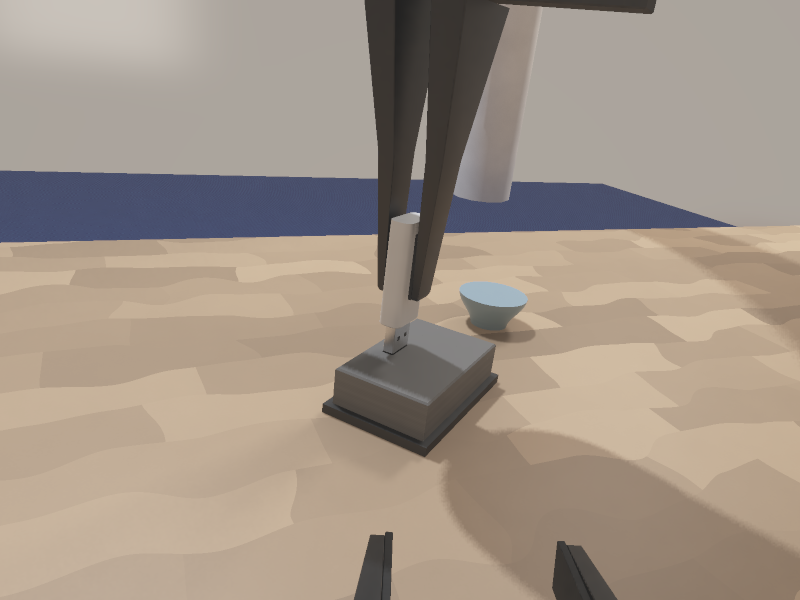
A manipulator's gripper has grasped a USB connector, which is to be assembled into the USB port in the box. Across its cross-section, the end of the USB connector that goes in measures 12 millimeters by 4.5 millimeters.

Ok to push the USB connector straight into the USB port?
Yes. It's lined up and straight, so push it straight in.
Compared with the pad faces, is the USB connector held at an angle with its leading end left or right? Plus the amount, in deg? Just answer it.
0°
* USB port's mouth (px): (395, 348)
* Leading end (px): (395, 347)
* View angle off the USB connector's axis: 64°
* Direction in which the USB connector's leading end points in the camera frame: [-0.12, 0.92, 0.37]
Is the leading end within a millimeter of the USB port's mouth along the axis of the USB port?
Yes
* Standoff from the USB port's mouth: 0 mm
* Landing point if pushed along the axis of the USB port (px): (395, 347)
